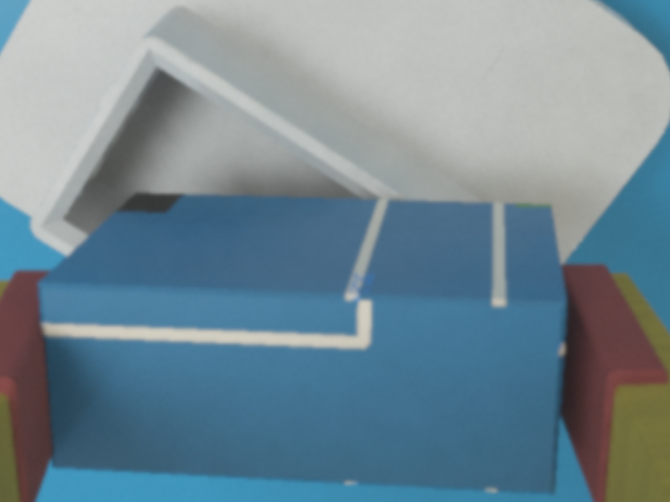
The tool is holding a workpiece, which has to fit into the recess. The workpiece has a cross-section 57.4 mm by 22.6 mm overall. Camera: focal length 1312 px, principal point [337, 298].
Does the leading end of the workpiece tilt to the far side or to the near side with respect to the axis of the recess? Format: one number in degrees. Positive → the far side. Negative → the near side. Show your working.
Leading end at [340, 275]
30 mm back along its center line: [311, 350]
If it were straight, that would be at [332, 362]
The difference has a component of 8.0 px to the near side
At about 7.69 px/mm, that's 8.0 / 7.69 = 1.0 mm
Its back end leans asin(1.0 / 30) = 2° that way, so its leading end points to the far side
Answer: 2
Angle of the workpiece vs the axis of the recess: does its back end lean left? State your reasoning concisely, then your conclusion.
Leading end at [340, 275]
30 mm back along its center line: [311, 350]
If it were straight, that would be at [332, 362]
The difference has a component of 22.2 px left
At about 8.41 px/mm, that's 22.2 / 8.41 = 2.6 mm
Its back end leans asin(2.6 / 30) = 5° that way, so its leading end points right
Answer: Yes
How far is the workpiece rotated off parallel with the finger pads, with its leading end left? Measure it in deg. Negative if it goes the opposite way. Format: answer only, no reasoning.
-8
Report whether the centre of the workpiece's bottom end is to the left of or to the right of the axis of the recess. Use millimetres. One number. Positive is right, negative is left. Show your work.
Leading end at [340, 275], recess at [292, 265]
Gap along the axis ≈ 3.0 mm
Pushed straight in, it lands at [341, 268]
Its miss has a component of 48.8 px right
Scale that way ≈ 7.02 px/mm
Offset = 48.8 / 7.02 = 7.0 mm
Answer: 7.0
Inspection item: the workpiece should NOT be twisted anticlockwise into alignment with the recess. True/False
True
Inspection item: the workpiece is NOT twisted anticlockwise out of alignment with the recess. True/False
False
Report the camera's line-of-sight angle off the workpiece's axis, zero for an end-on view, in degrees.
19
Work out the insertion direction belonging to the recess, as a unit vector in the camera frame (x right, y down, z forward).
[0.03, -0.36, 0.93]
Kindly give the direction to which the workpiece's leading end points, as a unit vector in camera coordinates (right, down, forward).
[0.11, -0.32, 0.94]
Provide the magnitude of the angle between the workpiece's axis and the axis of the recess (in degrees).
5
